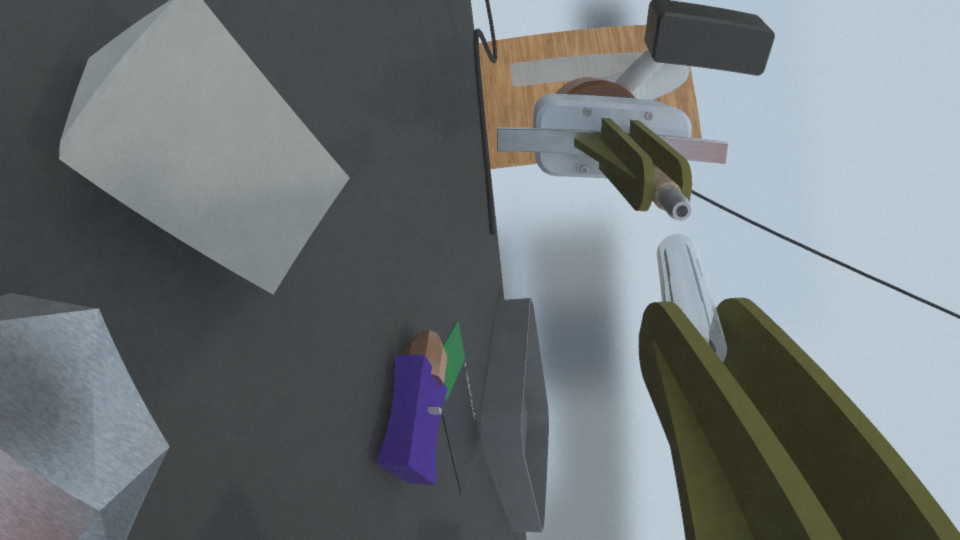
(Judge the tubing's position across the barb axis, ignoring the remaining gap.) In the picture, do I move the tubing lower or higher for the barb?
Move it higher in the picture.
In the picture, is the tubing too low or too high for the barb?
It's too low in the picture.
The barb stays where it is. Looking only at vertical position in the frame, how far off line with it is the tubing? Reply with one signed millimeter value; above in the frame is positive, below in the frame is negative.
-13 mm
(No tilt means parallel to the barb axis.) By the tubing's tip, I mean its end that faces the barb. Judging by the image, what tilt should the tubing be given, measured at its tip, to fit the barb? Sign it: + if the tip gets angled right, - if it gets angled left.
-12°
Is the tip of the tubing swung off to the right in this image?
Yes.
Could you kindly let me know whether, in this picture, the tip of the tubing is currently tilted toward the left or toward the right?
The tip is tilted toward the right.
